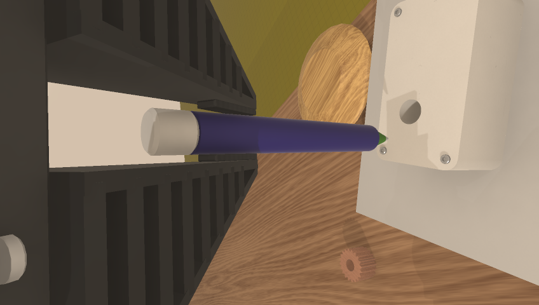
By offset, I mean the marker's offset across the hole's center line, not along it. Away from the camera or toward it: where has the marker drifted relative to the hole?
Toward it
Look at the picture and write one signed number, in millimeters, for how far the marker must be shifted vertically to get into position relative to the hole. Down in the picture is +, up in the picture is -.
-15 mm
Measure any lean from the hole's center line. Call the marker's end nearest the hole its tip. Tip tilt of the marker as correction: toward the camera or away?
As correction, the tip should be tilted 12° toward the camera.
